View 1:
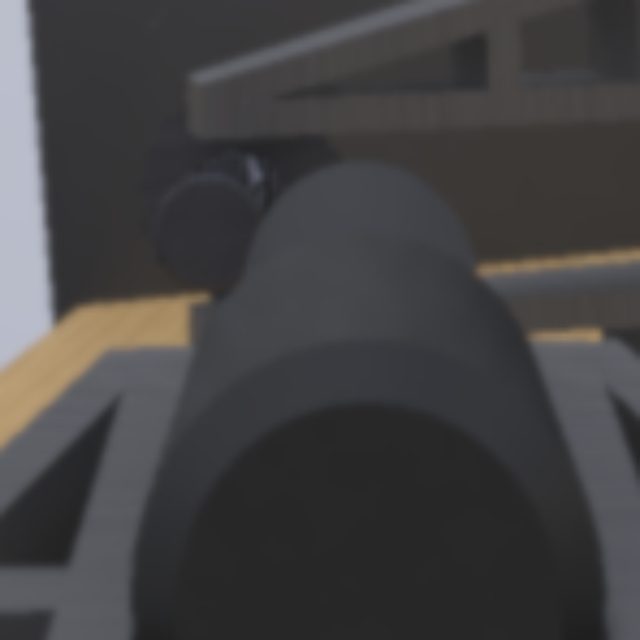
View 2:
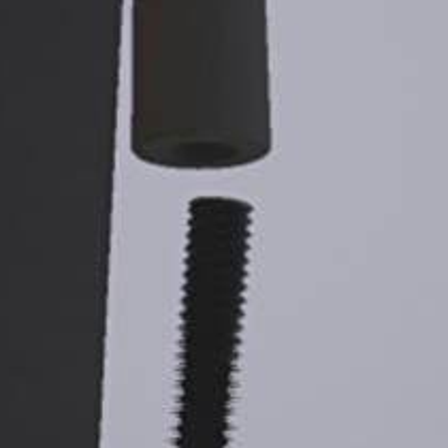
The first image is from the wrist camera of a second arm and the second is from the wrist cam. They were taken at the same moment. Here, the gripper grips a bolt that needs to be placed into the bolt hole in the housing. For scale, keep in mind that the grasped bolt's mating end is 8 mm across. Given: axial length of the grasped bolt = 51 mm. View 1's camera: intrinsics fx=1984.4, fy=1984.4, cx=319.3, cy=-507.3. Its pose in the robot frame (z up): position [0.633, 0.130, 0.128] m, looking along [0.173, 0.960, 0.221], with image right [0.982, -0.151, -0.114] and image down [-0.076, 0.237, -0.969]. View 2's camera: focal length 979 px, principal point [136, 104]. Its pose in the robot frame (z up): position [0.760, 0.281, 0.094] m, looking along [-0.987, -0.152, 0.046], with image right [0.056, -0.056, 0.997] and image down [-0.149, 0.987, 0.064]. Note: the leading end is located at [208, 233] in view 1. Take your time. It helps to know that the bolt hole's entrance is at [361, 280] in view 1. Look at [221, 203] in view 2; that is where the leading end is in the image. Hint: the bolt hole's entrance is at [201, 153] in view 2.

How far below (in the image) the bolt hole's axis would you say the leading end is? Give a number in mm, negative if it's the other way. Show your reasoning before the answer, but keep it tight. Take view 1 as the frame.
Leading end at [208, 233], bolt hole at [361, 280]
Gap along the axis ≈ 3.2 mm
Pushed straight in, it lands at [205, 241]
Its miss has a component of 38.2 px up in the image
Scale that way ≈ 15.67 px/mm
Offset = 38.2 / 15.67 = 2.4 mm
=> -2.4

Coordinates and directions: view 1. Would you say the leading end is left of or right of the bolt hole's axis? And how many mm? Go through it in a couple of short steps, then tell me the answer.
Leading end at [208, 233], bolt hole at [361, 280]
Gap along the axis ≈ 3.2 mm
Pushed straight in, it lands at [205, 241]
Its miss has a component of 155.8 px left
Scale that way ≈ 14.87 px/mm
Offset = 155.8 / 14.87 = 10.5 mm
=> Left, 10.5 mm

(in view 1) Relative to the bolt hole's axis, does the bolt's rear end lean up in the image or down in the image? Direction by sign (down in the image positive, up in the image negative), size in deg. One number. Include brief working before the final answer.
Leading end at [208, 233]
50 mm back along its center line: [243, 191]
If it were straight, that would be at [246, 134]
The difference has a component of 55.7 px down in the image
At about 11.18 px/mm, that's 55.7 / 11.18 = 5.0 mm
Its rear end leans asin(5.0 / 50) = 6° that way, so its leading end points up in the image
=> 6
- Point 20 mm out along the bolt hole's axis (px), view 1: [360, 226]
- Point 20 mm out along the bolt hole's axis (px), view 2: [203, 342]
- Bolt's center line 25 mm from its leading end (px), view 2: [202, 426]
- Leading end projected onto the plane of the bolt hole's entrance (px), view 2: [220, 176]

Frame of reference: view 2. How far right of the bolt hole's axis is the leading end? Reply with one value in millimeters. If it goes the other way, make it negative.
2.2

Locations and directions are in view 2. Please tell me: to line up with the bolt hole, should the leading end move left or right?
Left
